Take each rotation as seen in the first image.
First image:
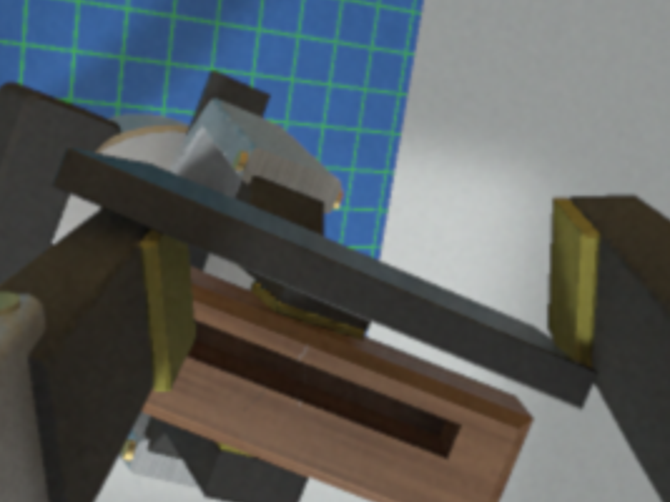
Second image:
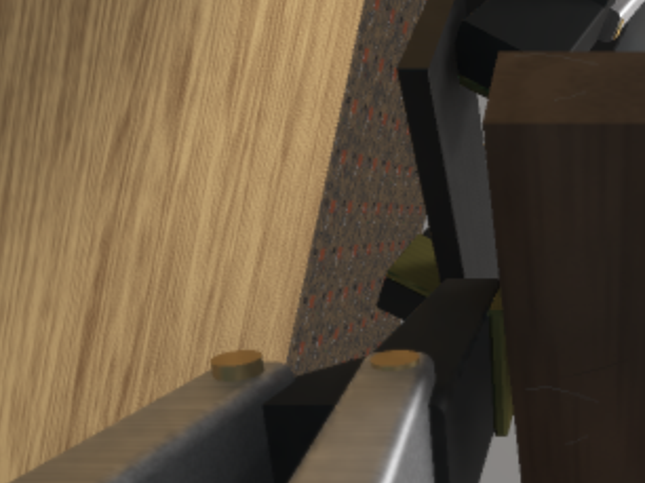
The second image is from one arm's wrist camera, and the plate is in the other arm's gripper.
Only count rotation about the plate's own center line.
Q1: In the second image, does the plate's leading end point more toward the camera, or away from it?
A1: toward
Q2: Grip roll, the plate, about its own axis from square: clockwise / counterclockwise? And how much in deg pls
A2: 24° clockwise
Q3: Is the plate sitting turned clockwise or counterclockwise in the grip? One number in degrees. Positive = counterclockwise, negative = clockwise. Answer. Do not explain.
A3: -24
